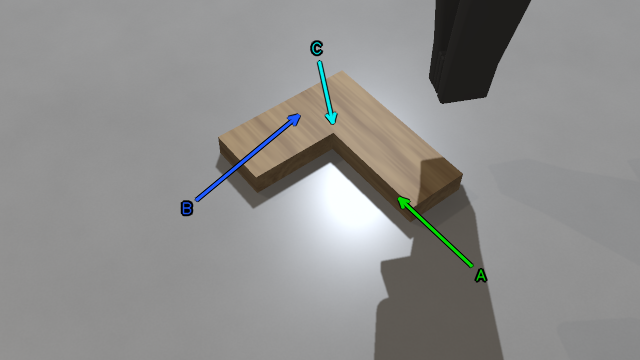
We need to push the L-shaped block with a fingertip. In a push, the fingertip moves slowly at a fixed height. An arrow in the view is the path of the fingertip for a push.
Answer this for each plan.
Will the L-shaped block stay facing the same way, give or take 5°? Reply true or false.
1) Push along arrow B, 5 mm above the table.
false
